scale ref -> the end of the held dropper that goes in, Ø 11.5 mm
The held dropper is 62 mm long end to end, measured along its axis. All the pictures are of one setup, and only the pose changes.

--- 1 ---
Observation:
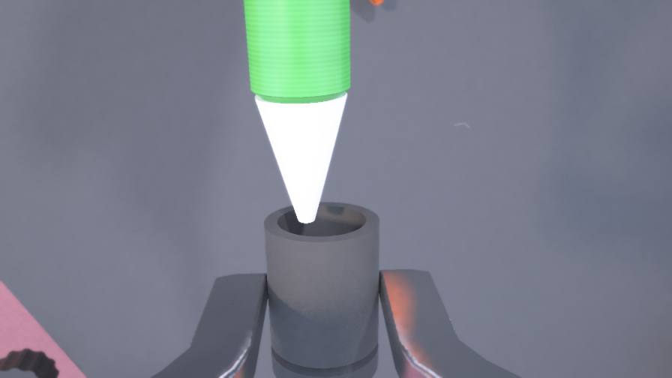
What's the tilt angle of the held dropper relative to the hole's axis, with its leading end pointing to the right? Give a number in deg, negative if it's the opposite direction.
0
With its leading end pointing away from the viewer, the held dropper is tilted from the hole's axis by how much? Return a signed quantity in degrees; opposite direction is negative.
5
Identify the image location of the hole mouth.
[321, 219]
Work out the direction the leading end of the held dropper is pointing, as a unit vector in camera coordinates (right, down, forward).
[0.02, 0.93, 0.37]

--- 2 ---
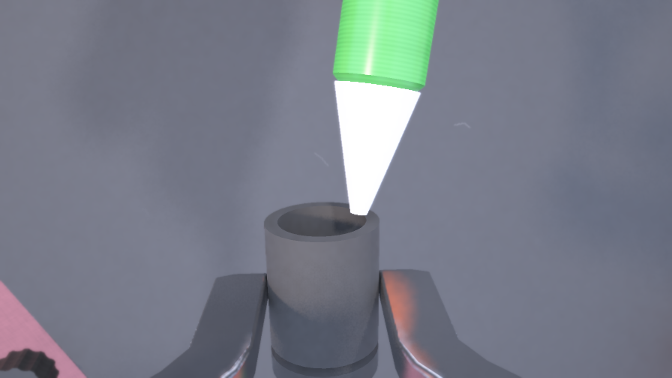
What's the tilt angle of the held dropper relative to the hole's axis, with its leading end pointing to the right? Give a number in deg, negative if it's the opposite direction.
-9
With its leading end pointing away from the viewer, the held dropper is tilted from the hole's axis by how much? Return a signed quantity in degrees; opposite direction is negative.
-9
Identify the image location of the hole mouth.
[321, 219]
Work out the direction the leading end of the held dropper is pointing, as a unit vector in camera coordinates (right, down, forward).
[-0.14, 0.98, 0.14]

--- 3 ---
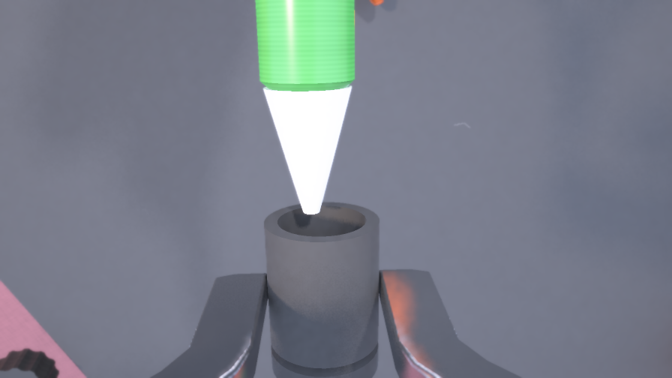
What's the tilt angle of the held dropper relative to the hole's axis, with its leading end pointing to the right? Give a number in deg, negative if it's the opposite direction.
0
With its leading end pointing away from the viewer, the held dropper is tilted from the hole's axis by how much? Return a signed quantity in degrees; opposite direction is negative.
0
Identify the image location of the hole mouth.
[321, 219]
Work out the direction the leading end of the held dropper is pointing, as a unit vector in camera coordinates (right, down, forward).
[0.01, 0.96, 0.29]

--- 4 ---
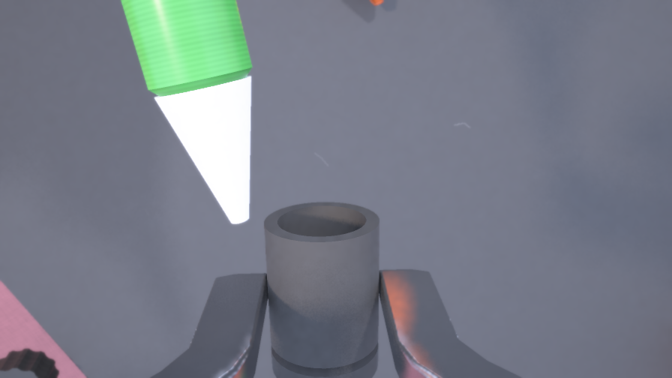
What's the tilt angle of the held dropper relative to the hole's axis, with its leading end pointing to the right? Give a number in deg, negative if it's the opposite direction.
11
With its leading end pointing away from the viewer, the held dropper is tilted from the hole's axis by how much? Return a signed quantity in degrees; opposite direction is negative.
-1
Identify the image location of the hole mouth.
[321, 219]
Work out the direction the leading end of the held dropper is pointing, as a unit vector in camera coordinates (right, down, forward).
[0.20, 0.94, 0.28]

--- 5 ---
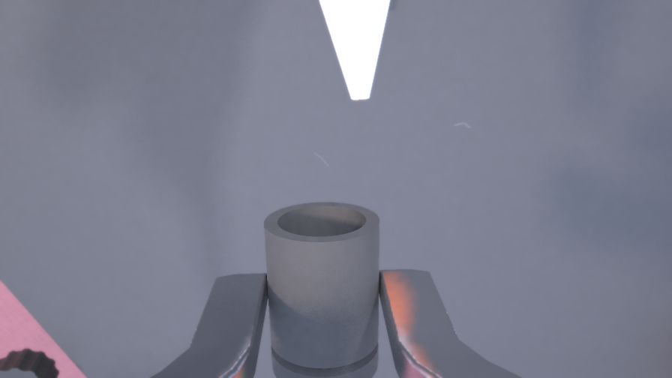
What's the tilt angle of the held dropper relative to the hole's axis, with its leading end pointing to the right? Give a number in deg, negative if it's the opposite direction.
3
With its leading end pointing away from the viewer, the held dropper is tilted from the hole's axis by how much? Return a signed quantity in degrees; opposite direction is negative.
-2
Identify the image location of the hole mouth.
[321, 219]
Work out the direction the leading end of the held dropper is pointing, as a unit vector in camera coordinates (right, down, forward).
[0.06, 0.97, 0.25]
